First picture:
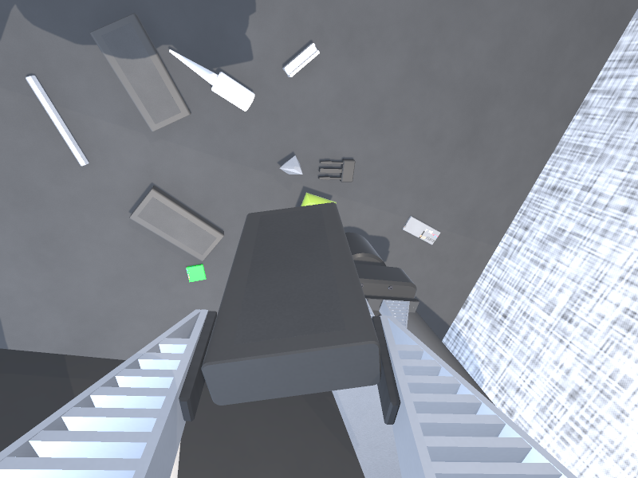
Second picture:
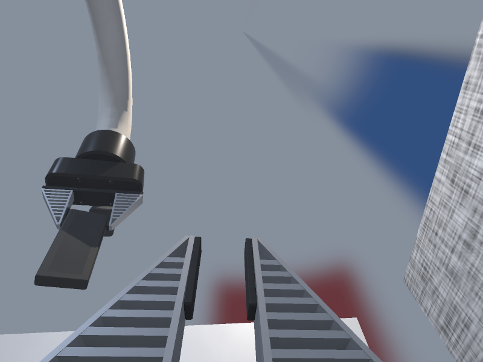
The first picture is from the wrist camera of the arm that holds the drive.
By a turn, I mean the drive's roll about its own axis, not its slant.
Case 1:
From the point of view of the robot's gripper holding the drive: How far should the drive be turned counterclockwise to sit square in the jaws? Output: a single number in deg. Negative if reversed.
-10
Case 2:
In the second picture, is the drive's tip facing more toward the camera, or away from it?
toward
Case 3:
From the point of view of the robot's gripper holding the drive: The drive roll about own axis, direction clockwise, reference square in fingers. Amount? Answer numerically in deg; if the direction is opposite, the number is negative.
-10
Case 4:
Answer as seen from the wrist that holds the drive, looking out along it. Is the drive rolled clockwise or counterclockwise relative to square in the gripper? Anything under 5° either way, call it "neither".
counterclockwise
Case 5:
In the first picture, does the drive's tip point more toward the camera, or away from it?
away
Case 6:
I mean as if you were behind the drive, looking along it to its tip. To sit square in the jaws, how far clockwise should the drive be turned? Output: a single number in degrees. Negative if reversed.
10
